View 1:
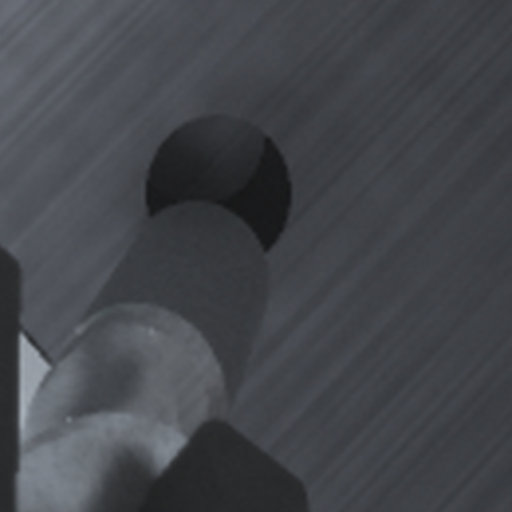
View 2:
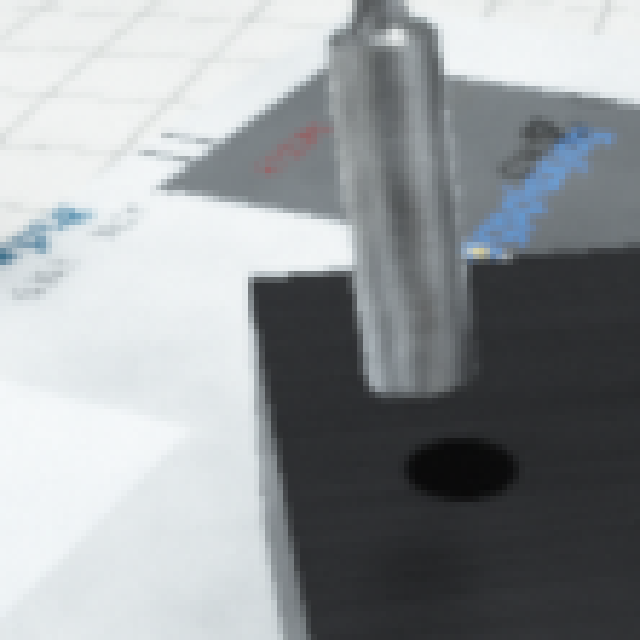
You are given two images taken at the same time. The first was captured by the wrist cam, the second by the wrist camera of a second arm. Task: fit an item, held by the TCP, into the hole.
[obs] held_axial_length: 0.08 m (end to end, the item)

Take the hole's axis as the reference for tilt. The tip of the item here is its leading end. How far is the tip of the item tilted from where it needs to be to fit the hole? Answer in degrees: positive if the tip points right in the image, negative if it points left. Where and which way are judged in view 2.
+7°
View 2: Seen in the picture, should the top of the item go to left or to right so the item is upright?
right
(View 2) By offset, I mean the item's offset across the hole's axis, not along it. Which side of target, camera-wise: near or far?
Near.
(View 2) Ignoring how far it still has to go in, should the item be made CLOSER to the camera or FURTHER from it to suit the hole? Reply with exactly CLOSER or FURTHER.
FURTHER
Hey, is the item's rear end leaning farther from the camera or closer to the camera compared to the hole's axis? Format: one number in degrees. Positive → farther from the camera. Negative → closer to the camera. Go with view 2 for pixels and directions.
9
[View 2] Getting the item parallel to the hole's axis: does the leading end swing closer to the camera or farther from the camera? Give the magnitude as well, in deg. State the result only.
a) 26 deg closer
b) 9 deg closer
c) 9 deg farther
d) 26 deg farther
c
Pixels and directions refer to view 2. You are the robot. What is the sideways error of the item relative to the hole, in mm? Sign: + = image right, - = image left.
-4 mm
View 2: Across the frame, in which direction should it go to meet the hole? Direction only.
right
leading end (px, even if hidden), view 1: (199, 276)
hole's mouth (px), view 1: (218, 192)
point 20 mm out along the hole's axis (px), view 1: (242, 266)
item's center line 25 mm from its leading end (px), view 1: (158, 359)
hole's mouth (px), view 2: (461, 468)
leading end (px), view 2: (424, 385)
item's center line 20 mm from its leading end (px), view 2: (400, 190)
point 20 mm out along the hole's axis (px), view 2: (462, 297)
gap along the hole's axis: 11 mm
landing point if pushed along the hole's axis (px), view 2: (425, 476)
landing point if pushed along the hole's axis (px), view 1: (189, 236)
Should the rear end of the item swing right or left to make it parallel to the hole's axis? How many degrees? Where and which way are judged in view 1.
11 deg right
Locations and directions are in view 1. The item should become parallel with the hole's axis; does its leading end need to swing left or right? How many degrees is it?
11 deg left
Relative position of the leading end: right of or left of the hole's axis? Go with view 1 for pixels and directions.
left
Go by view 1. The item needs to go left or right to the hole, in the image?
Right
